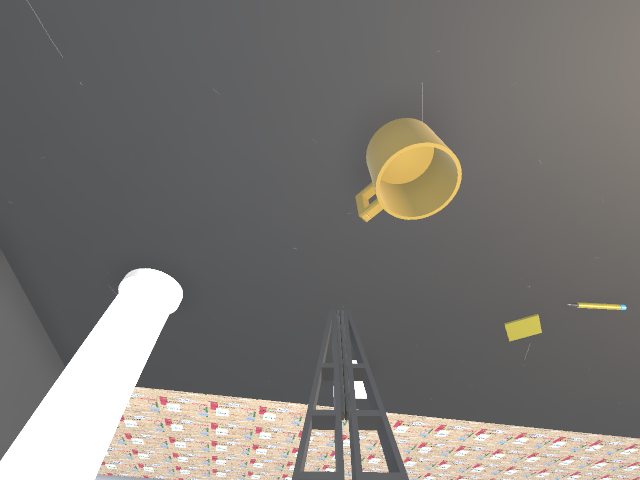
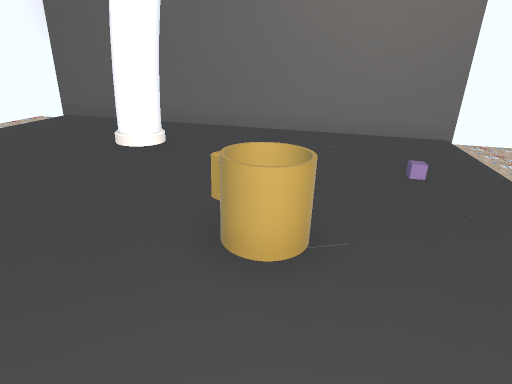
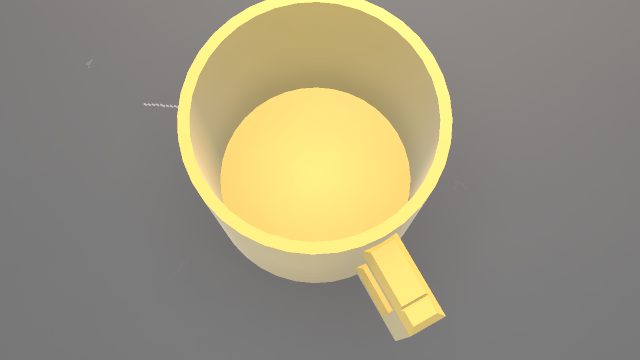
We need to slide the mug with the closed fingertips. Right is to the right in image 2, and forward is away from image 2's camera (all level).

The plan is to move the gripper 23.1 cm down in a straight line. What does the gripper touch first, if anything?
Nothing
